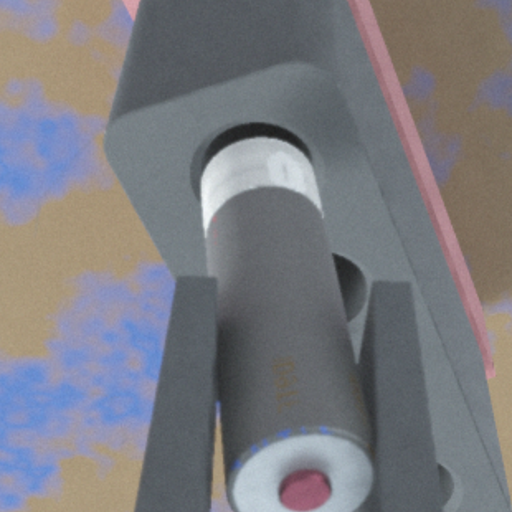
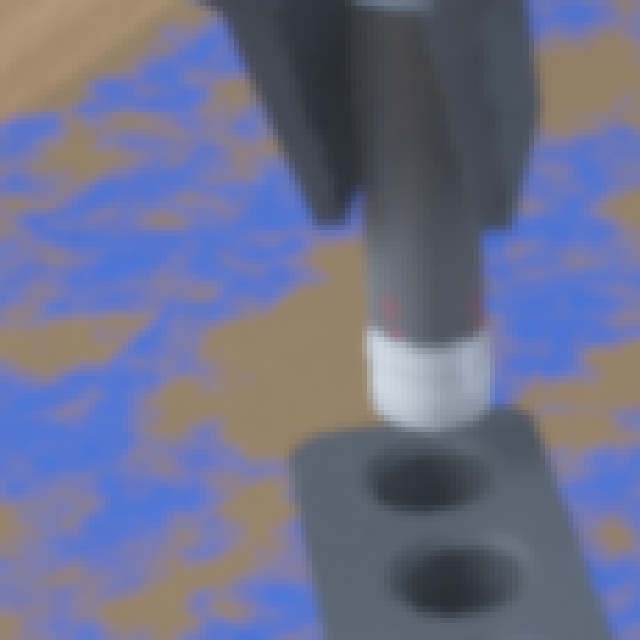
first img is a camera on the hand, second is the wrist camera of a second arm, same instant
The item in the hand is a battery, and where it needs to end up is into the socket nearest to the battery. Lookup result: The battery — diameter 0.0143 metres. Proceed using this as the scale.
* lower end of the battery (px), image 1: (258, 184)
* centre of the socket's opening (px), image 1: (258, 176)
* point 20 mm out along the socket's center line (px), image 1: (253, 267)
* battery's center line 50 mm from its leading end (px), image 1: (304, 485)
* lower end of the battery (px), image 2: (432, 399)
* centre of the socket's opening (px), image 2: (433, 473)
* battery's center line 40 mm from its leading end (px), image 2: (414, 76)
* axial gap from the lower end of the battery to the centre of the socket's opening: 8 mm
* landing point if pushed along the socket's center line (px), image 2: (442, 456)
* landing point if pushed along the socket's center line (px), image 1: (260, 150)

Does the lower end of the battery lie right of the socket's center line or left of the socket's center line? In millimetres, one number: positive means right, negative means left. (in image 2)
+2

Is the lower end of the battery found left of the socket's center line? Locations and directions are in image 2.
no

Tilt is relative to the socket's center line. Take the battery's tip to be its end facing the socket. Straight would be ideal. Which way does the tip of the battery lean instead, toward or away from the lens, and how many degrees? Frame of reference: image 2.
Away from the lens, 2°

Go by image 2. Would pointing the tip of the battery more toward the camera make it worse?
No

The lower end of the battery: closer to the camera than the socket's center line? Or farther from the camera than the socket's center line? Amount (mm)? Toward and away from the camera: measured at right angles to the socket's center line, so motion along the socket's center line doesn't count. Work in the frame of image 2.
farther, 4 mm

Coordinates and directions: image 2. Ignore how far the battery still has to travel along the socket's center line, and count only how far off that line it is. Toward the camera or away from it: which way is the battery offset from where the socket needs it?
Away

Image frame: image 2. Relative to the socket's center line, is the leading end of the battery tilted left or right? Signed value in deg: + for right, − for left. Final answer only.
-6

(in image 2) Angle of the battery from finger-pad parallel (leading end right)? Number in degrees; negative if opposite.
-6

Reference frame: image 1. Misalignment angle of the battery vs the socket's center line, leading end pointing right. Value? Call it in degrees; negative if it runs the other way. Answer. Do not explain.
-6

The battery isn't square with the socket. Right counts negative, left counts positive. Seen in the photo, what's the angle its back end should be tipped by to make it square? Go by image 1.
6°
